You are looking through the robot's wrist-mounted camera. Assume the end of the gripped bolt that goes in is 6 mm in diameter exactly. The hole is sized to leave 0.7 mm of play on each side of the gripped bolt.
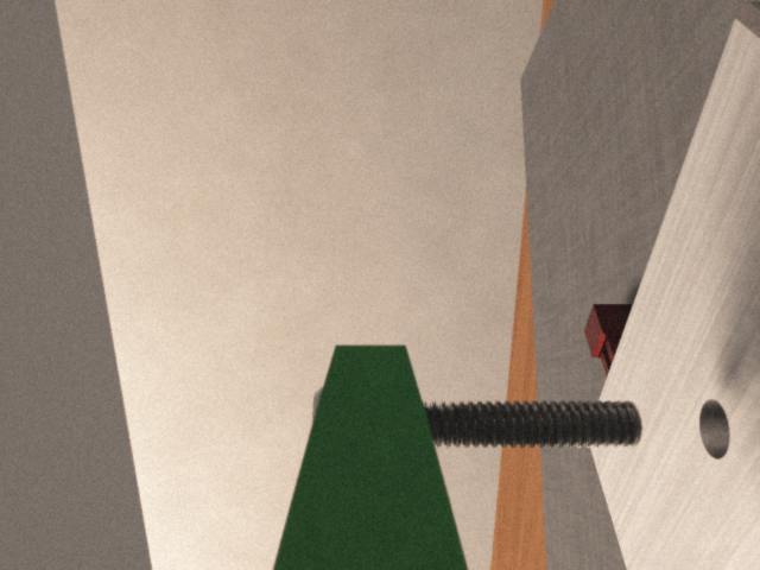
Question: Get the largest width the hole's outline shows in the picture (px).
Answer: 60 px
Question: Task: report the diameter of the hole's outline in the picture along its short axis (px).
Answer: 30 px
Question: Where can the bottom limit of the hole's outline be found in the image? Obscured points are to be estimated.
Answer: (717, 459)
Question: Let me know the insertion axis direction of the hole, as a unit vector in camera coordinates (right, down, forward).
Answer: [1.00, 0.00, 0.01]
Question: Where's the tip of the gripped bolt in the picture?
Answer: (633, 423)
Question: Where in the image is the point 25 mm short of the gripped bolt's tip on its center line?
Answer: (435, 424)
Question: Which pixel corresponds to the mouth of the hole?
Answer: (713, 428)
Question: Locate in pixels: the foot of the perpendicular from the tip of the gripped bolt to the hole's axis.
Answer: (633, 429)
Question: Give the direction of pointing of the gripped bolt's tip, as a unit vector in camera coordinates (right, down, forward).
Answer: [1.00, 0.00, 0.01]
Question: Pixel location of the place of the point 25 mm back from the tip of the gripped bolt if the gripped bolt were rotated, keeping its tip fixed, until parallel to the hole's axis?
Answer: (435, 424)
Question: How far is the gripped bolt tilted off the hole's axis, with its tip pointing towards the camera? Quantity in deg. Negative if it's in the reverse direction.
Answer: 0
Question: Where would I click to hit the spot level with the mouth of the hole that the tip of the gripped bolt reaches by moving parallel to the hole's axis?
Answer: (713, 423)
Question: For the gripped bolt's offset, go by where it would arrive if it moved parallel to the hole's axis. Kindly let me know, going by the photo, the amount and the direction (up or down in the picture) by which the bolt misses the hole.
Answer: Up, 0.7 mm
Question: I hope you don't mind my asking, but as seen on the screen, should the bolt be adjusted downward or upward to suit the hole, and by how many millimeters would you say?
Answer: Downward, 0.7 mm
